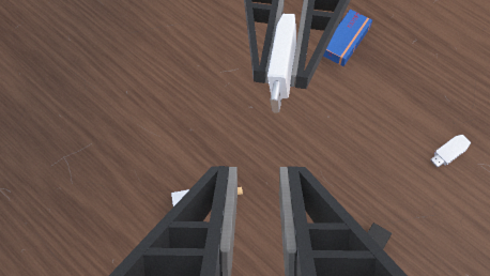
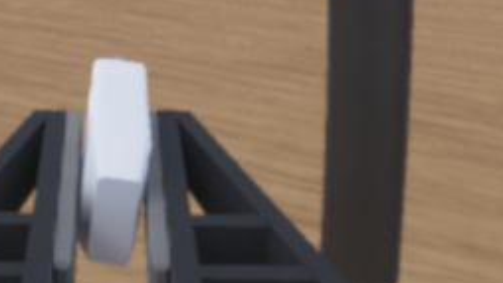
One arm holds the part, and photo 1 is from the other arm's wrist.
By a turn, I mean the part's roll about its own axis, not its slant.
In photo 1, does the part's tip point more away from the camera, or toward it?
Toward
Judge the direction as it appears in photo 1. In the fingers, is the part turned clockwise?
No
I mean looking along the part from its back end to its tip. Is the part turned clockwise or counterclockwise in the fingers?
Clockwise
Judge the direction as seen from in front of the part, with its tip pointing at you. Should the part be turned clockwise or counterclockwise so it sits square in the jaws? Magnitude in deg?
Clockwise, 8°
